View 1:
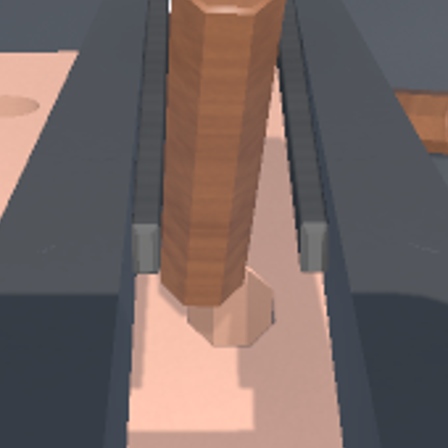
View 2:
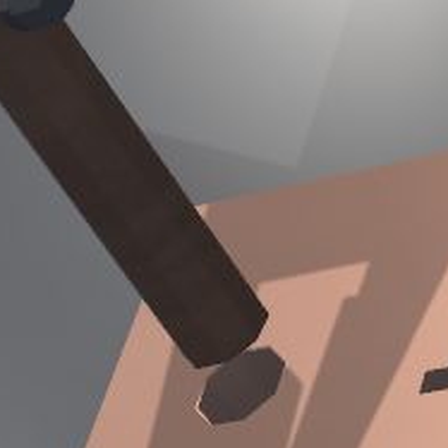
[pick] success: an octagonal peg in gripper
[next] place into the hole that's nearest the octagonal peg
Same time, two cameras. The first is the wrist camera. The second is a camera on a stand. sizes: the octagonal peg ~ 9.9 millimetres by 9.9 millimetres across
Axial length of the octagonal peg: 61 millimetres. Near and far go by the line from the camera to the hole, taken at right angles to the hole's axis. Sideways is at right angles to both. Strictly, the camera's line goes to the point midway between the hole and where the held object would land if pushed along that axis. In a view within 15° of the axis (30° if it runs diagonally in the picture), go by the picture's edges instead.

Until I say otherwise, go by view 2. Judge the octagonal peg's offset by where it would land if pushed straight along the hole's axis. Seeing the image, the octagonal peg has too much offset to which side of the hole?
The right
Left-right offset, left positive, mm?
-2.3 mm
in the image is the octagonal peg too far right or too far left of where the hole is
too far right
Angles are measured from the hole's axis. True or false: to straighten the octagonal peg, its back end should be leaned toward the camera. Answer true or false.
true
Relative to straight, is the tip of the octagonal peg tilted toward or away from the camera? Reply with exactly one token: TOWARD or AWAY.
TOWARD
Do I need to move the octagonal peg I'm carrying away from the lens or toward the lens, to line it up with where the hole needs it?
I need to move it away from the lens.
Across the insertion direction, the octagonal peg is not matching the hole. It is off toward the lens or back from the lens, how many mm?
Toward the lens, 2.6 mm.
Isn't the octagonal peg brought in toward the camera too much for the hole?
Yes
